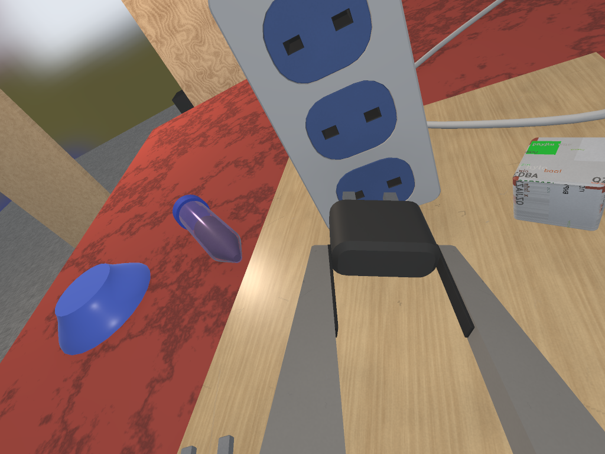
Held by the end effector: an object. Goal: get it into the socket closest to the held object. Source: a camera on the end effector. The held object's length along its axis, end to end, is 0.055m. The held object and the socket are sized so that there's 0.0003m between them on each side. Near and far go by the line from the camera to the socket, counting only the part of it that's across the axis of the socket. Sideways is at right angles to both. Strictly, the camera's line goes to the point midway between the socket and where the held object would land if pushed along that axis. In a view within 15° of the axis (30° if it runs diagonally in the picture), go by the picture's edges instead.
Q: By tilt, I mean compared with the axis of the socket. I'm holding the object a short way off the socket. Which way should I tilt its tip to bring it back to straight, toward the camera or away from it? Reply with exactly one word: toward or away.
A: toward
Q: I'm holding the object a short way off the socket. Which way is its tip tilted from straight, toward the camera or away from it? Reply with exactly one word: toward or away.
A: away
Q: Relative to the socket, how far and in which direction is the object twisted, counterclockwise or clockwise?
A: It's twisted 24.6° clockwise.
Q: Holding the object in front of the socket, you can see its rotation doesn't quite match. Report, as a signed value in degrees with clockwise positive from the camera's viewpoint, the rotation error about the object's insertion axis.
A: +24.6 degrees
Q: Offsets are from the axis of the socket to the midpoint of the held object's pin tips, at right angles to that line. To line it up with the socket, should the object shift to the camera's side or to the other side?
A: the other side
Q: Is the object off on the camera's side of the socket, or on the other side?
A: the camera's side
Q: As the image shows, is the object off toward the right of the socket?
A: No
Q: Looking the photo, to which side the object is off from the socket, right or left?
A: Left
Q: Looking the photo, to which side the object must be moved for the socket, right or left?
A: Right
